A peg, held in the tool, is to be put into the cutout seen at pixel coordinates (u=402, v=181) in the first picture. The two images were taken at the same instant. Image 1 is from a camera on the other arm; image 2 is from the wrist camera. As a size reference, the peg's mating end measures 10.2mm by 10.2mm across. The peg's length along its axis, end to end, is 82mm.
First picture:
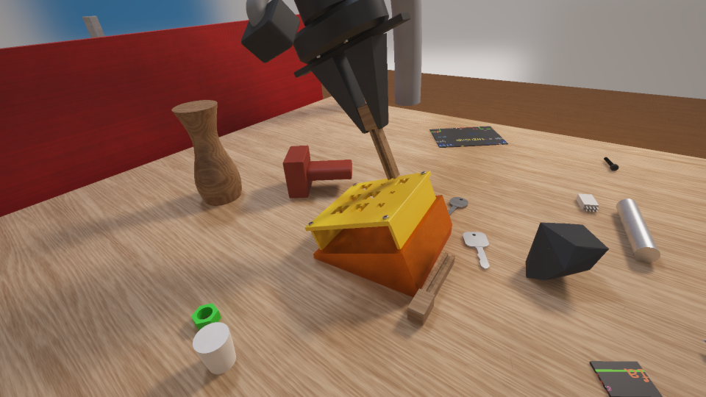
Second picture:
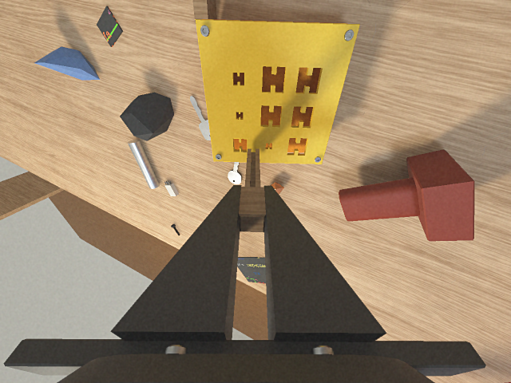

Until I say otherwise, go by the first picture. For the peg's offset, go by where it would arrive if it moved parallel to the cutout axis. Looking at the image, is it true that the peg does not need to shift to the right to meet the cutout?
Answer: No
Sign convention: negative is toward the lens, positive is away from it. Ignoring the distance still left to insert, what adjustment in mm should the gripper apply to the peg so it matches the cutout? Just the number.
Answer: -11.3
